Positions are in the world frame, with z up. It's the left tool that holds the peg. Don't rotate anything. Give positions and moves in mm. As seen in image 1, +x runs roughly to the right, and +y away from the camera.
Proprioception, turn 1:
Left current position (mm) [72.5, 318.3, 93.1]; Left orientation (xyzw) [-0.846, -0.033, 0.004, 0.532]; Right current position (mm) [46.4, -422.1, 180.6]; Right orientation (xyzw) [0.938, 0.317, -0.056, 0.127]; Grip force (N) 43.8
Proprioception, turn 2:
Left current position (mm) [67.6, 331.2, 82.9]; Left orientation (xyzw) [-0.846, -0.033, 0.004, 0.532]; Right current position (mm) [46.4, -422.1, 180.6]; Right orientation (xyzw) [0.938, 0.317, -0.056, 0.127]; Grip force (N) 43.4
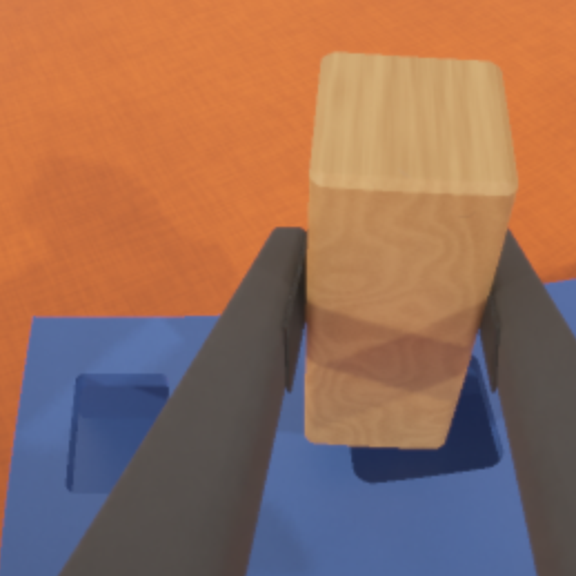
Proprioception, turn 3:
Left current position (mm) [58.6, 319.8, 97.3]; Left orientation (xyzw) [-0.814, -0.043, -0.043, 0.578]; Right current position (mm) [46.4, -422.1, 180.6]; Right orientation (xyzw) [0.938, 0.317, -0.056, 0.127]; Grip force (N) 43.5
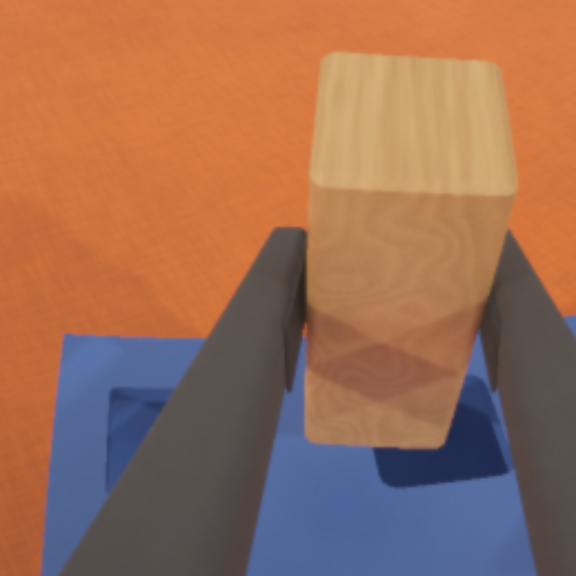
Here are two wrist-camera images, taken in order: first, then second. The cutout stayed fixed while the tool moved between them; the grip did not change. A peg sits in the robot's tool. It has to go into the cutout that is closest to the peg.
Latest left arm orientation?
[-0.814, -0.043, -0.043, 0.578]
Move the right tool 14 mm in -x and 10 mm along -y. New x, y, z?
[32.4, -432.1, 180.6]
